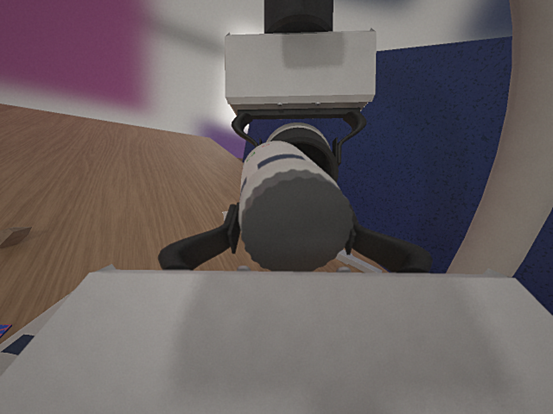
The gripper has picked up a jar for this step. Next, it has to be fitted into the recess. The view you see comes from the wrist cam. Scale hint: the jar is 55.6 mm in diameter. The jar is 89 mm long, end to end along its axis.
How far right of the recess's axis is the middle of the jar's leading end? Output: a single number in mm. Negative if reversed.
-20
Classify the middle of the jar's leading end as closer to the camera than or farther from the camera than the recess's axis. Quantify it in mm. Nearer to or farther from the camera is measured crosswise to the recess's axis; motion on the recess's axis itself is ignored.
9 mm closer
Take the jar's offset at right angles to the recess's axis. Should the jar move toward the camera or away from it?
away
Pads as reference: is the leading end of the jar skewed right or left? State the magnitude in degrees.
9° left
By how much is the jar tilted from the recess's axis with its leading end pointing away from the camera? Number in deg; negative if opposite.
5
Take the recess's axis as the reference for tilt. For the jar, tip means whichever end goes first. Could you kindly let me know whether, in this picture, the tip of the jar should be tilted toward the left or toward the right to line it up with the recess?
The tip should be tilted toward the right.
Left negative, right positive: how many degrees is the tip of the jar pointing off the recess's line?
-9°
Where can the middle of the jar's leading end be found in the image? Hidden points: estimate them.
[275, 174]
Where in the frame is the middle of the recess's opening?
[298, 176]
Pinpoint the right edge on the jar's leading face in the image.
[305, 172]
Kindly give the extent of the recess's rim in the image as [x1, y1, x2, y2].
[266, 144, 331, 204]
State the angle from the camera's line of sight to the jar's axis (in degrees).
18
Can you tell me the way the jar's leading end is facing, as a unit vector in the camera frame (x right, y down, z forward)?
[-0.13, -0.43, 0.89]
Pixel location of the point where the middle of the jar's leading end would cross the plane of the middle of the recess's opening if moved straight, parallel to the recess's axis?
[276, 168]
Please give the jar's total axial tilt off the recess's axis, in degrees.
11
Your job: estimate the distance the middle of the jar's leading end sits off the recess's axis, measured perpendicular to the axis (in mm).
22
